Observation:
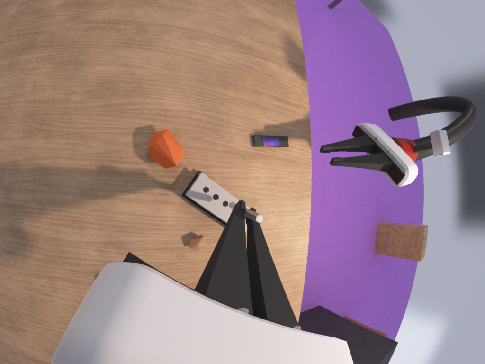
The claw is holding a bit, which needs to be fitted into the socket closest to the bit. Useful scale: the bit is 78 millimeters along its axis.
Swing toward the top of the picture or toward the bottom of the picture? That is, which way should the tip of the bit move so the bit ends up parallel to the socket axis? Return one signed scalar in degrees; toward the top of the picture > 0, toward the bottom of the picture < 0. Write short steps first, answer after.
Tip at (231, 205)
50 mm back along its center line: (247, 212)
If it were straight, that would be at (251, 207)
The difference has a component of 5.4 px toward the bottom of the picture
At about 1.07 px/mm, that's 5.4 / 1.07 = 5.0 mm
Its rear end leans asin(5.0 / 50) = 6° that way, so its tip points toward the top of the picture
Answer: -6
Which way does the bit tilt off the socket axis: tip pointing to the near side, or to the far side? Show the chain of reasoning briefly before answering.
Tip at (231, 205)
50 mm back along its center line: (247, 212)
If it were straight, that would be at (251, 207)
The difference has a component of 3.4 px to the near side
At about 0.96 px/mm, that's 3.4 / 0.96 = 3.5 mm
Its rear end leans asin(3.5 / 50) = 4° that way, so its tip points to the far side
Answer: far side
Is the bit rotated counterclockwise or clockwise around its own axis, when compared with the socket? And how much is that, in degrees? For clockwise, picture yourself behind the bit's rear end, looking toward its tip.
Can't tell exactly from this view: somewhere between 11° clockwise and 30° counterclockwise. I'd look again from closer, or from another side.
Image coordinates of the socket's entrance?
(225, 203)
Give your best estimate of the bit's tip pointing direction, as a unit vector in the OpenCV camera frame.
[-0.35, -0.05, 0.94]
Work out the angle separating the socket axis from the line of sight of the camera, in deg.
20°
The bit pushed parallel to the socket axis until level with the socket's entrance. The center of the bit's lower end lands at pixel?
(225, 204)
